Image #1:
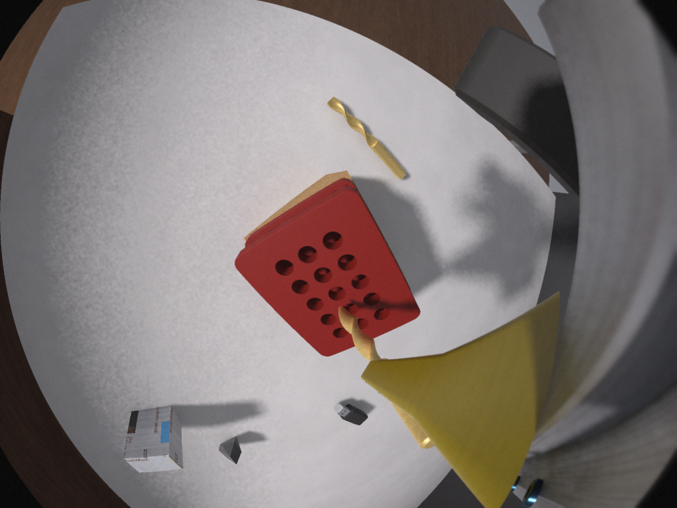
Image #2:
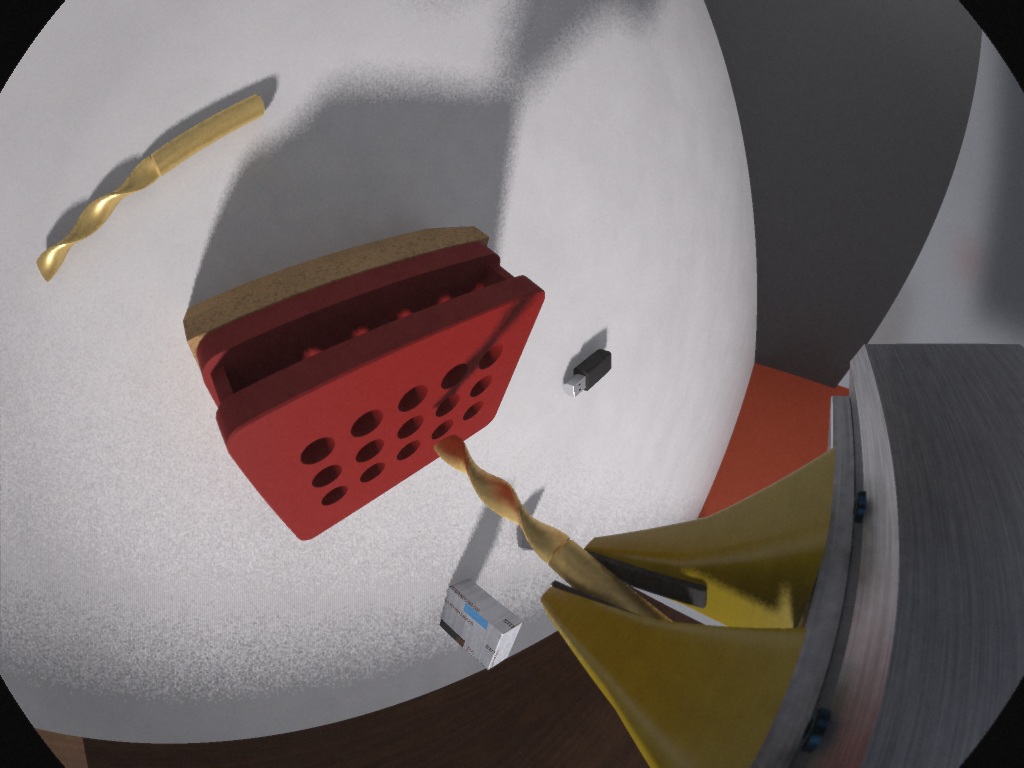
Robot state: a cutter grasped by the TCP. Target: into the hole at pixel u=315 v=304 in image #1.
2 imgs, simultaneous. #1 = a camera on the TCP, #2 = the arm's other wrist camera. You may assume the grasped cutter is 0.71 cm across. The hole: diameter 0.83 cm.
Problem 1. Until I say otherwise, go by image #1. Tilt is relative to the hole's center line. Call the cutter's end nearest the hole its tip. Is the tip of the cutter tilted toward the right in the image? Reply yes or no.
no
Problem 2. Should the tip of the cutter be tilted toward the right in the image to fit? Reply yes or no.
yes
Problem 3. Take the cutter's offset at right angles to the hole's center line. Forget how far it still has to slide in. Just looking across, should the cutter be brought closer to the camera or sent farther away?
farther away
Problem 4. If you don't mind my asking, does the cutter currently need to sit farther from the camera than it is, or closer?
farther
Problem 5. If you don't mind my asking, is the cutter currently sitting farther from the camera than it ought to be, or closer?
closer
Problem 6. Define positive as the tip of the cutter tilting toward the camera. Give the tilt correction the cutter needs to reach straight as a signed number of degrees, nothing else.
14
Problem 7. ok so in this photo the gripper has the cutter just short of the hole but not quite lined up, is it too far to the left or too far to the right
too far to the right
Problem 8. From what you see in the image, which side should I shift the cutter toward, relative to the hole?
The left
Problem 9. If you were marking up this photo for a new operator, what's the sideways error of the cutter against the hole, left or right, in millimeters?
Right, 13.0 mm
